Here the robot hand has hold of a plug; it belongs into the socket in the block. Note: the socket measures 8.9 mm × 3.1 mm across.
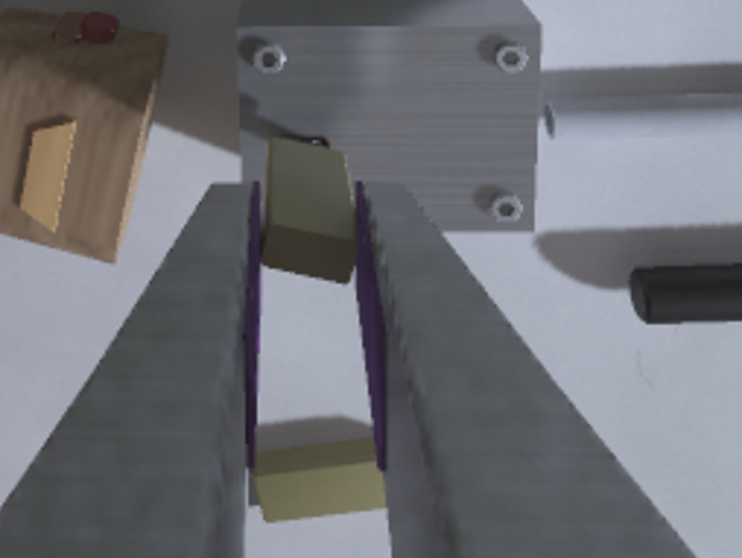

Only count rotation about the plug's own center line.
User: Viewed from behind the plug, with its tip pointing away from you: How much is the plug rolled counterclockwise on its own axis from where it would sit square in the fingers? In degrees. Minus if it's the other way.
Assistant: -12
